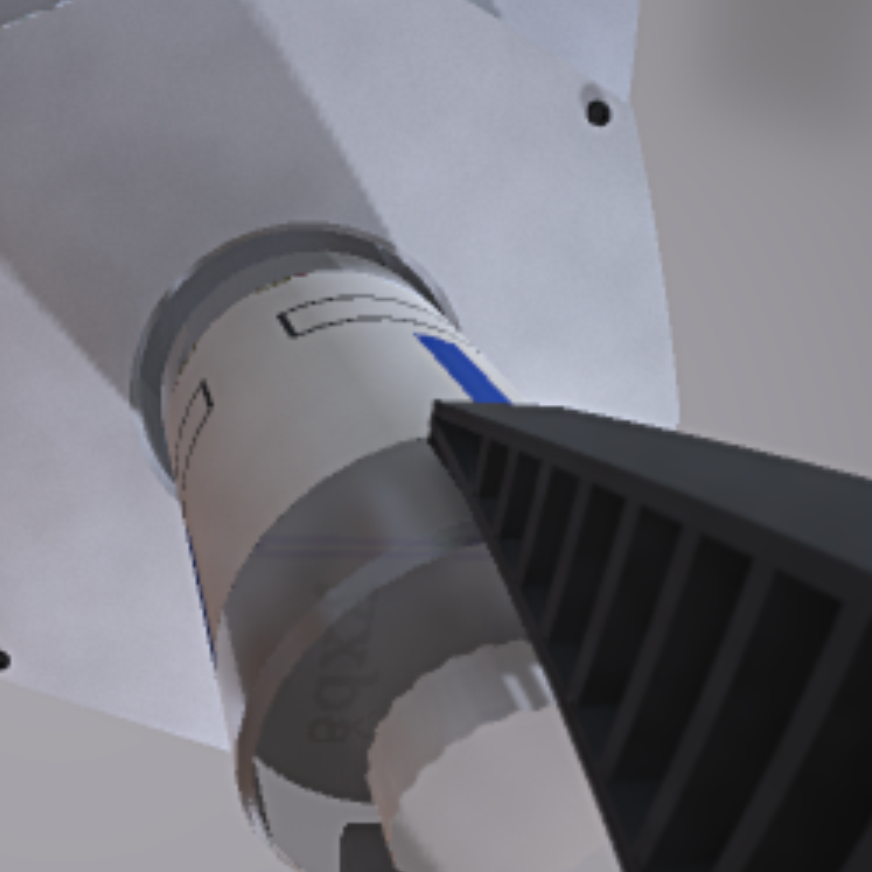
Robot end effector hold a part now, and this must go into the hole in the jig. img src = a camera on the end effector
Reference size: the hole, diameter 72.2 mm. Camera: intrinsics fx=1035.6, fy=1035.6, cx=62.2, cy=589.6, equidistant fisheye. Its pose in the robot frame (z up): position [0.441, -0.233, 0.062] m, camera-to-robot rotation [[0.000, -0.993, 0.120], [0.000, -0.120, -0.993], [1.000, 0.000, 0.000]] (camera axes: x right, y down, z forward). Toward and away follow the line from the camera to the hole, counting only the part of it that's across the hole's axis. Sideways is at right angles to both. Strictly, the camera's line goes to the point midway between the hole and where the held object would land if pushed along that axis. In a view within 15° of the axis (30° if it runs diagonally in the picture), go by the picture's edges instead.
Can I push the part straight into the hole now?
Yes. It's lined up and straight, so guide it straight in.
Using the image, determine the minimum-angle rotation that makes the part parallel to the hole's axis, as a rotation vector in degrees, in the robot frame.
[0, 0, 0]
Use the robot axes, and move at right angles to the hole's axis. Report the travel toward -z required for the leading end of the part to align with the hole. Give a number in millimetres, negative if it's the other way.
0.7
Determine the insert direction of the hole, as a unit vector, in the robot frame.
[0.64, -0.77, 0.00]
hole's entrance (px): [303, 392]
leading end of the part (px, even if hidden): [309, 394]
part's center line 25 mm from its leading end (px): [336, 443]
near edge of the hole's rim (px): [225, 253]
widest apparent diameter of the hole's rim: 324 px
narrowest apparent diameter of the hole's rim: 296 px
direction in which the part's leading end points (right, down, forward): [0.00, -0.55, 0.84]
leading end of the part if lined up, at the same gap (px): [305, 396]
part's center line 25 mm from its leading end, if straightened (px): [335, 443]
